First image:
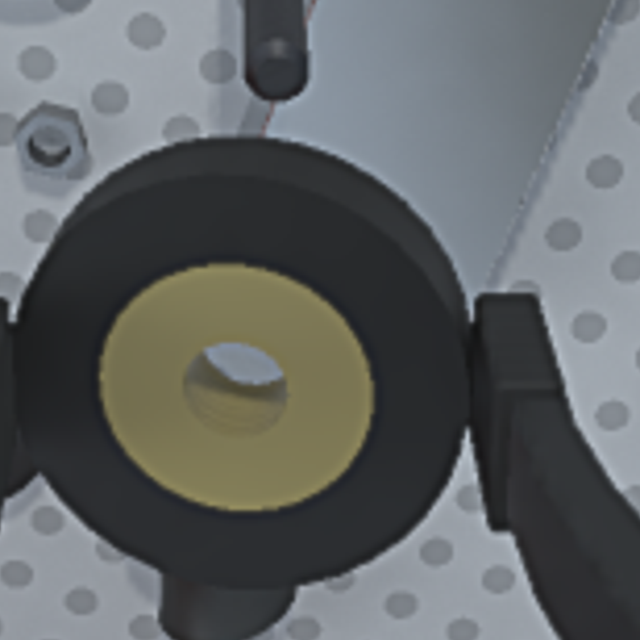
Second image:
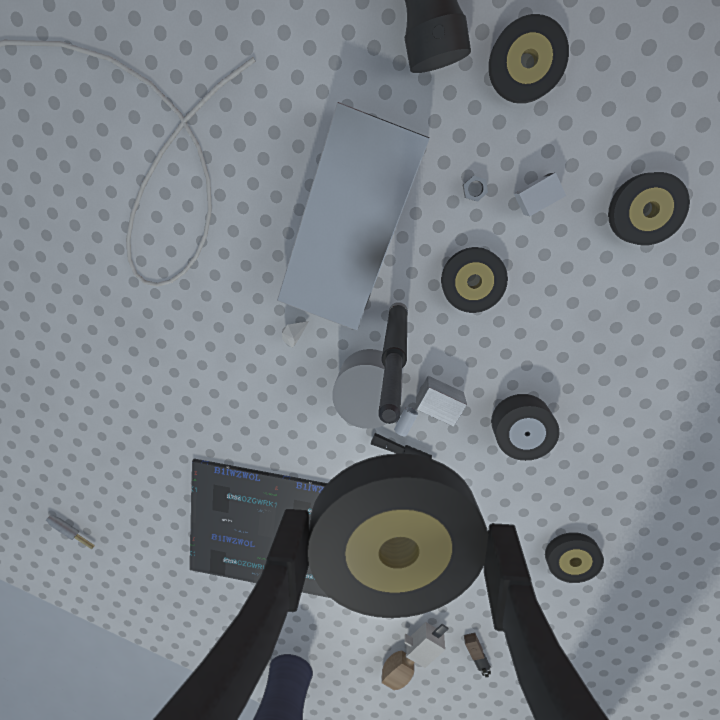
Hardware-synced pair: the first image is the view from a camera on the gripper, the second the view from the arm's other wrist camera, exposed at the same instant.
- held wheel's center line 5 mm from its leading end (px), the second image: [396, 537]
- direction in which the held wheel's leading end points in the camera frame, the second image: [-0.04, -0.38, 0.93]
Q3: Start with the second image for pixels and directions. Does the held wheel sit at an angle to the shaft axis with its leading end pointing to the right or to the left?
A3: left
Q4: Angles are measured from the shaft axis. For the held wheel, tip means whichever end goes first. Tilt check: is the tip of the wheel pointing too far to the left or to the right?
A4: left
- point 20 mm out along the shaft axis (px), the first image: [280, 148]
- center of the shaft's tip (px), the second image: [389, 415]
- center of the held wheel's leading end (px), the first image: [251, 338]
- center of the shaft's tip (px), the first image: [277, 76]
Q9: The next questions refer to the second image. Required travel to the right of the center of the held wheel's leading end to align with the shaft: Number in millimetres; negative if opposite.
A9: -3.4
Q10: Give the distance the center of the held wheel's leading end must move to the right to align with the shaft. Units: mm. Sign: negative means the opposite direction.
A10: -3.4
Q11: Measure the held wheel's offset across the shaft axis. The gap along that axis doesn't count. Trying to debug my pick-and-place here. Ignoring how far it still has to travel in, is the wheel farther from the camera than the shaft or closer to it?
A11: Closer
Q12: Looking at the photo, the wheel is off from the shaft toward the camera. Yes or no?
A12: Yes
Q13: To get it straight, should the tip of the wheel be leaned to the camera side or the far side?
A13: Lean it 2.2° to the far side.
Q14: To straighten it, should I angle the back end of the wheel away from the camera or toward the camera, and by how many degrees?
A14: Toward the camera, 2.2 degrees
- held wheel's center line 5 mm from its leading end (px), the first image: [243, 365]
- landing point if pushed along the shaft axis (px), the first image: [247, 84]
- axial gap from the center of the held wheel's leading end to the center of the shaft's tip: 58.5 mm
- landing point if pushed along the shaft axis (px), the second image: [398, 413]
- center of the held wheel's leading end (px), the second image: [393, 522]
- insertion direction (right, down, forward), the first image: [-0.02, -0.40, 0.92]
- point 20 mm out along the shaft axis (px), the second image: [386, 444]
